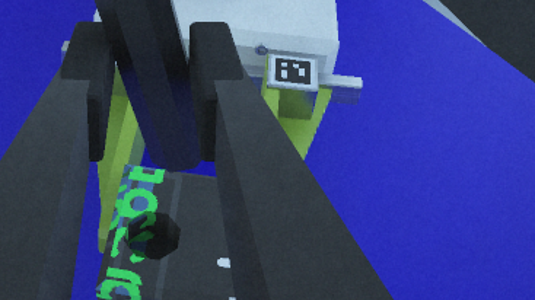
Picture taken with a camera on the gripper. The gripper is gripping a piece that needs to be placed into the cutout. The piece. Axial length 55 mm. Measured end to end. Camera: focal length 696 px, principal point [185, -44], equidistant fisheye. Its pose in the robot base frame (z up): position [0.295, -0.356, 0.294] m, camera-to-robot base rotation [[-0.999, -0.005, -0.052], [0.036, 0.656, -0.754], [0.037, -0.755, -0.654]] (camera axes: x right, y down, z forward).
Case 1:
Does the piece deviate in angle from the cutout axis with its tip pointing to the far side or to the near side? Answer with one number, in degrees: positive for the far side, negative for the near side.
-5
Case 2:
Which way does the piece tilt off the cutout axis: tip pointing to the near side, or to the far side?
near side
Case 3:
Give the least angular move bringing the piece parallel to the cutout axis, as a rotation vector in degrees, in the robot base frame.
[-5, -13, 0]
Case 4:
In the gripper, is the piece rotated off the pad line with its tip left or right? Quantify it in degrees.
13° right
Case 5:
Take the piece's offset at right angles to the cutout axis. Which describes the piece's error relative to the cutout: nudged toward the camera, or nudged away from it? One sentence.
It's nudged toward the camera.
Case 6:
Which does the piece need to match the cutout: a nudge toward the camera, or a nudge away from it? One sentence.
It needs a nudge away from the camera.
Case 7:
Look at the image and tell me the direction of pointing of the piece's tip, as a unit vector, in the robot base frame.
[-0.22, 0.11, -0.97]
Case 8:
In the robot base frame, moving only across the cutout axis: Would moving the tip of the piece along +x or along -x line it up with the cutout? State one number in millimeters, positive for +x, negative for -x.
5.9
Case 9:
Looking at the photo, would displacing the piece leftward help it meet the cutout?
Yes
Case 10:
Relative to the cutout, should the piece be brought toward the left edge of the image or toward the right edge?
It should be brought toward the left edge.
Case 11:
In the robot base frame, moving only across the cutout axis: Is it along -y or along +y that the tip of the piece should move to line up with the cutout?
-y
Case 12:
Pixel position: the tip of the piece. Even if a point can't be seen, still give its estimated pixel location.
[180, 149]
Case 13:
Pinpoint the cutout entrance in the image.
[152, 234]
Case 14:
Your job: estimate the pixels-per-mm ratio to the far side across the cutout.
3.3
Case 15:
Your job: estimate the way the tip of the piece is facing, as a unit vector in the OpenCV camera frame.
[0.19, 0.81, 0.56]
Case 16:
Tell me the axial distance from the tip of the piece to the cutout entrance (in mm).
43.5
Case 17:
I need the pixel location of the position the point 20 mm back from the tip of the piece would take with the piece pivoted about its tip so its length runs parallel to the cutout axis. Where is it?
[184, 89]
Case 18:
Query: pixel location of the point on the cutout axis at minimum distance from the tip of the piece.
[152, 140]
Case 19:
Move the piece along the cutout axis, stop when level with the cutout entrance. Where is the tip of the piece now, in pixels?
[175, 243]
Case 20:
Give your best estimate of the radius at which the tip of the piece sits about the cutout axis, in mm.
6.4
